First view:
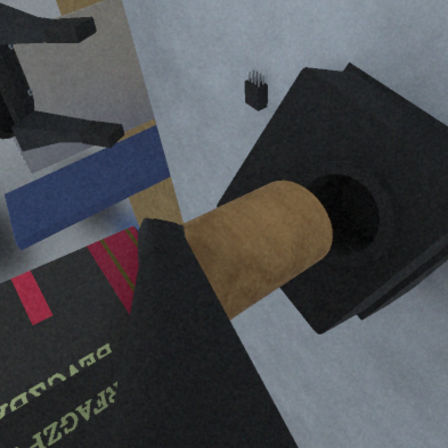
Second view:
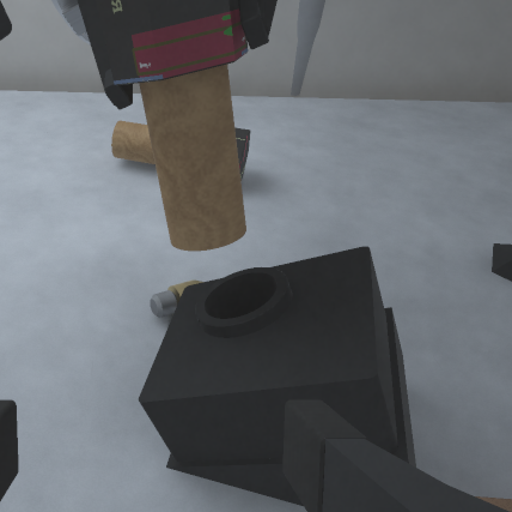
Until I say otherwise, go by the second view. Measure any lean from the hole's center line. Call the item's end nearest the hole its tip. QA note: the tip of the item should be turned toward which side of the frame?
Right
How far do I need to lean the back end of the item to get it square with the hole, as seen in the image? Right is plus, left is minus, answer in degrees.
-13°
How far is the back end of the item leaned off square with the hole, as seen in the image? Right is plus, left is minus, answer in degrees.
13°
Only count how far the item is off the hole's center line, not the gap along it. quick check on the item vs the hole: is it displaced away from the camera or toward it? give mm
away from the camera, 0.8 mm
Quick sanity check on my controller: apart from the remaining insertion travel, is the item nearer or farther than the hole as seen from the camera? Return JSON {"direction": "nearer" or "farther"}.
{"direction": "farther"}
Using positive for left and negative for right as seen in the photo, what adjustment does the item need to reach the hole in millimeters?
-2.6 mm
